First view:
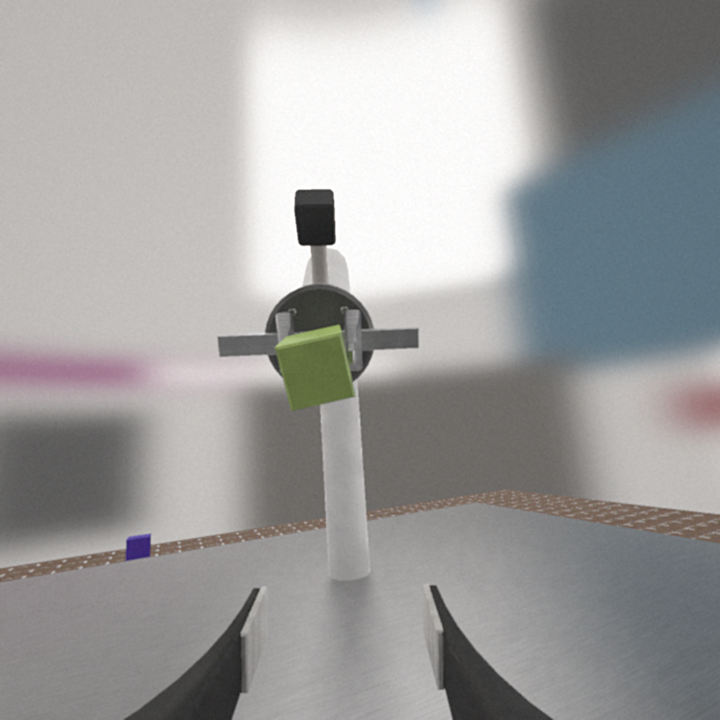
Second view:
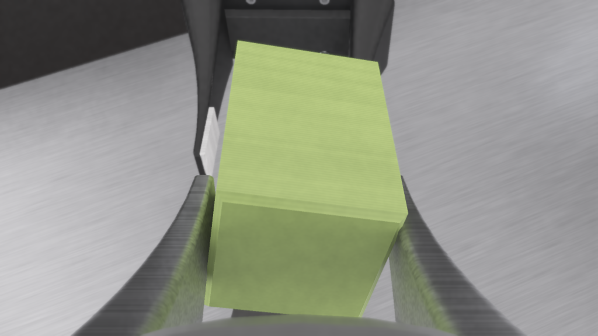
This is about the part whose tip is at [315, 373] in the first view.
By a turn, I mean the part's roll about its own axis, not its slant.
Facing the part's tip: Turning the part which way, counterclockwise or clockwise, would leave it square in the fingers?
clockwise
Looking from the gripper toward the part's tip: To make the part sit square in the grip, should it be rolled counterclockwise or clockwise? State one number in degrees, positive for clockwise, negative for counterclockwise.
-10
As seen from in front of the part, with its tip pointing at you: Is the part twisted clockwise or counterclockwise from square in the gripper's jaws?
counterclockwise
